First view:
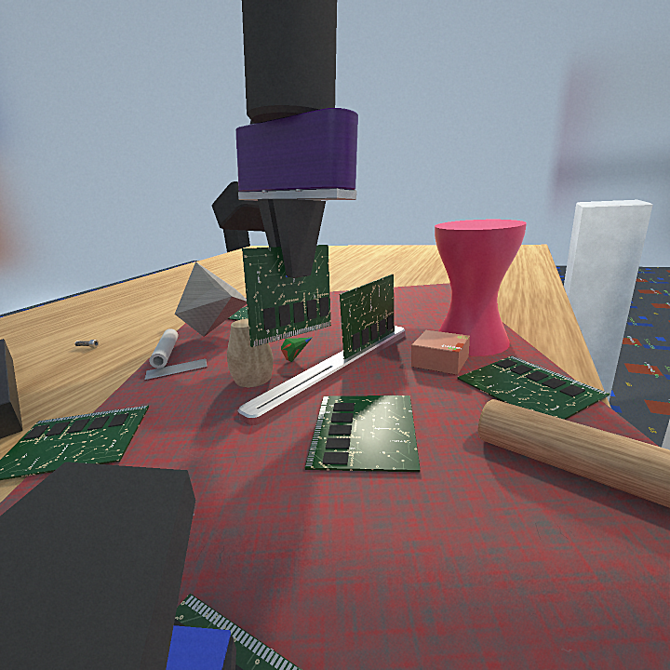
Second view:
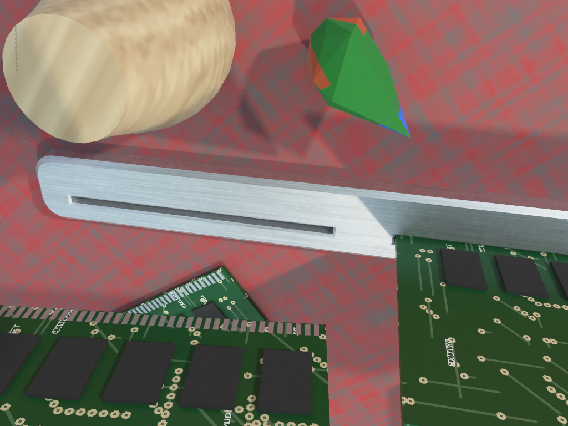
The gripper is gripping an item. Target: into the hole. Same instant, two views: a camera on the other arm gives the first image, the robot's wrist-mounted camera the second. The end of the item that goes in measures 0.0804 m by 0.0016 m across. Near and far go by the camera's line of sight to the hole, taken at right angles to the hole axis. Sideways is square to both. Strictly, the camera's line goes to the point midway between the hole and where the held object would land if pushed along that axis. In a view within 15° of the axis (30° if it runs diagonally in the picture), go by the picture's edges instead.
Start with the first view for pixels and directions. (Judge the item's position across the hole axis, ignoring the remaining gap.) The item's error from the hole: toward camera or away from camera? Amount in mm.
Away from camera, 0.8 mm.

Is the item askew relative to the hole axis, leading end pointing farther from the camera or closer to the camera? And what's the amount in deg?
7° closer

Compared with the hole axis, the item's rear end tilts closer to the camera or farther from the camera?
farther

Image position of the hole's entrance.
(297, 385)

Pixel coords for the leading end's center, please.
(294, 335)

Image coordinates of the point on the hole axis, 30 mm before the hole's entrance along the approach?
(293, 350)

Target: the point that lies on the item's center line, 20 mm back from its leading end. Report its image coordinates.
(293, 309)

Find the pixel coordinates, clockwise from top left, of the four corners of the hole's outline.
(257, 406), (329, 366), (331, 366), (259, 407)

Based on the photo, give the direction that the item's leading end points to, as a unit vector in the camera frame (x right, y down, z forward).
[0.03, 0.97, 0.24]

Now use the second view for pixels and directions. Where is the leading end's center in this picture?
(146, 316)

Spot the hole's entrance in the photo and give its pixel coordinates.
(196, 215)

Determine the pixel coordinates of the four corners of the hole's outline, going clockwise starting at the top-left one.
(73, 197), (329, 228), (328, 234), (74, 203)

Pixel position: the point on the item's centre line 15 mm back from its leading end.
(124, 365)

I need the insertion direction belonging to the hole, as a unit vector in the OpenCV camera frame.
[0.17, -0.50, 0.85]

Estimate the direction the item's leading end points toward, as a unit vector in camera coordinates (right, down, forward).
[0.05, -0.46, 0.89]

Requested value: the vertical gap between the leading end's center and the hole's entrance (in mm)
42.0

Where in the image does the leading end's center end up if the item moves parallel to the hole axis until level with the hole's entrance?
(204, 219)

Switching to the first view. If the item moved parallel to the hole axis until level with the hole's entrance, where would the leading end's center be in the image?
(300, 384)

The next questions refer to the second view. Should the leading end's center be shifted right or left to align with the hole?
left

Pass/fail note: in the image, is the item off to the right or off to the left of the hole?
Off to the right
